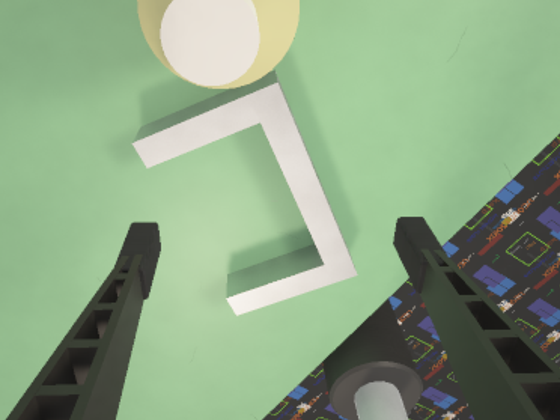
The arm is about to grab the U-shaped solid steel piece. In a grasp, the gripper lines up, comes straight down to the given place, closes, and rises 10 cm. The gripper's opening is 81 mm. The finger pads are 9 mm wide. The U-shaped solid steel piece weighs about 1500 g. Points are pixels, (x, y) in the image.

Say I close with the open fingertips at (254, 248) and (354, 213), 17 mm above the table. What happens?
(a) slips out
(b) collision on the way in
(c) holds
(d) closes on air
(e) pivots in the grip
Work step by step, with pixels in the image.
Way in: clear.
The fingers overlap it by 11 mm from their tips.
Width at the pads: 20 mm
Once gripped, the pads press on it about 5° from head-on.
Weight: about 1500 g
Center of mass: (273, 196), 45 mm horizontally from the middle of where it's gripped
That's more twist than the pads can resist.
Answer: e
